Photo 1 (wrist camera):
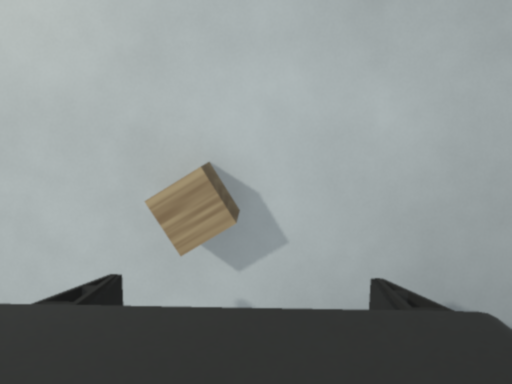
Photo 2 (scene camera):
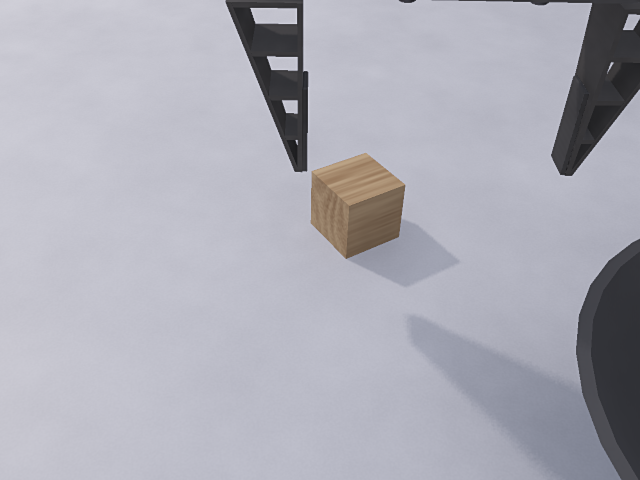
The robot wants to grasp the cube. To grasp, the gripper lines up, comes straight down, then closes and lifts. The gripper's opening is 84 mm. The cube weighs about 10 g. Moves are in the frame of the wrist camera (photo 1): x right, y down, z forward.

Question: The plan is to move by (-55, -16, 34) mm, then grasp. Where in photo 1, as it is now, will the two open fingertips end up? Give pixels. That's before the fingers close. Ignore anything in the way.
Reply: (21, 232) and (217, 235)

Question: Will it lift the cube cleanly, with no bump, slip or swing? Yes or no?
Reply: No
